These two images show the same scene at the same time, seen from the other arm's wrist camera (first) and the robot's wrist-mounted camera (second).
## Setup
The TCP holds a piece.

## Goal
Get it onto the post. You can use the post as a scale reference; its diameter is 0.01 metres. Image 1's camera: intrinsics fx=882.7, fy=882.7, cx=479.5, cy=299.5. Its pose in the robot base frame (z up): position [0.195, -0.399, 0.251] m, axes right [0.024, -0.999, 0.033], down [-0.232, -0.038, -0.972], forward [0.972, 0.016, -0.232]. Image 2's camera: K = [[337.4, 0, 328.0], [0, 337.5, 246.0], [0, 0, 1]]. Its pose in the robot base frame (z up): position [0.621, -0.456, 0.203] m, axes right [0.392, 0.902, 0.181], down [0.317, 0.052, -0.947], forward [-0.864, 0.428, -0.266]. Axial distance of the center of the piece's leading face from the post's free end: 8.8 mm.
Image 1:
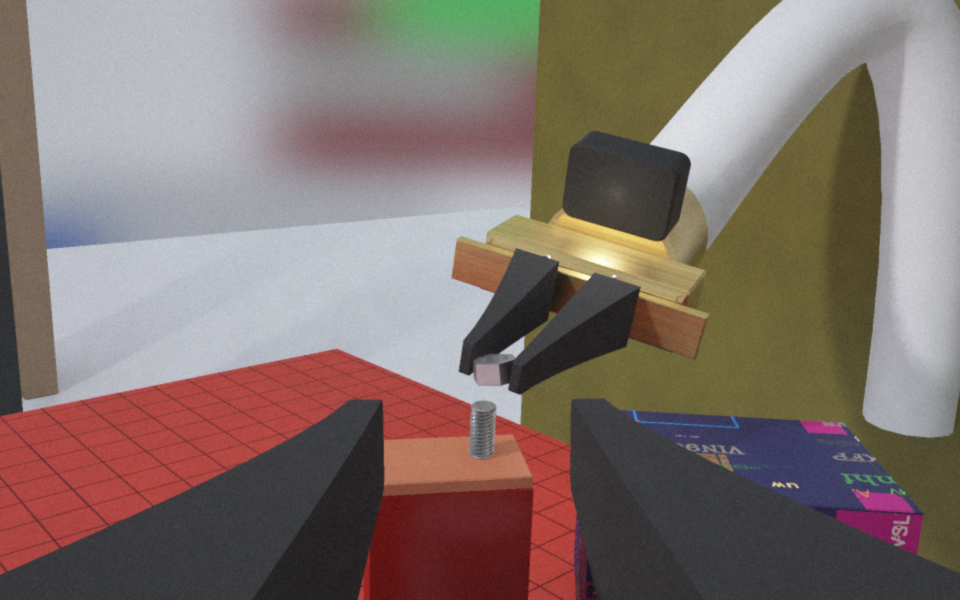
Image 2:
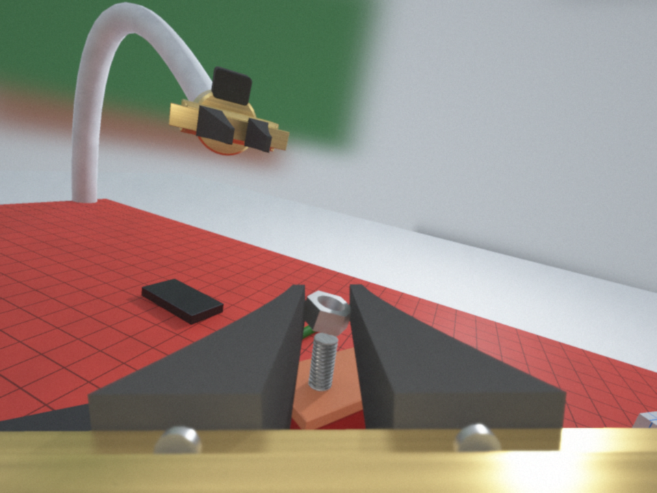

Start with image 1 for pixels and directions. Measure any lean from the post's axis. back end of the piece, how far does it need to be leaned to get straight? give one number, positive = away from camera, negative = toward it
-9°
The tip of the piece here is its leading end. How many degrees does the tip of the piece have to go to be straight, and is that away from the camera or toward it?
9°, away from the camera
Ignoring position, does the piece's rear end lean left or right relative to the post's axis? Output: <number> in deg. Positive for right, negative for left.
-9
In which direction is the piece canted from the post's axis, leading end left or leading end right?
Right
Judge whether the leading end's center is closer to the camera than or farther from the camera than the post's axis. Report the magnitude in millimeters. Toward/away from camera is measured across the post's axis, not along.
Farther, 4.5 mm
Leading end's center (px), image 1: [496, 380]
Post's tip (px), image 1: [483, 405]
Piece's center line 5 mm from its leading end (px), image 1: [495, 367]
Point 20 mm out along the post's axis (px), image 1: [486, 357]
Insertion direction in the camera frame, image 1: [-0.05, 0.95, 0.32]
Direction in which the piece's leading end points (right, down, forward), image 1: [0.10, 0.98, 0.17]
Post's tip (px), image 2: [326, 337]
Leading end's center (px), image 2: [323, 322]
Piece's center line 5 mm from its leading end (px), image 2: [327, 311]
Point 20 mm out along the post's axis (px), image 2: [332, 290]
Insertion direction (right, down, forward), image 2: [-0.13, 0.97, 0.19]
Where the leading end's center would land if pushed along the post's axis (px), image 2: [320, 344]
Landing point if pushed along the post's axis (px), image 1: [494, 401]
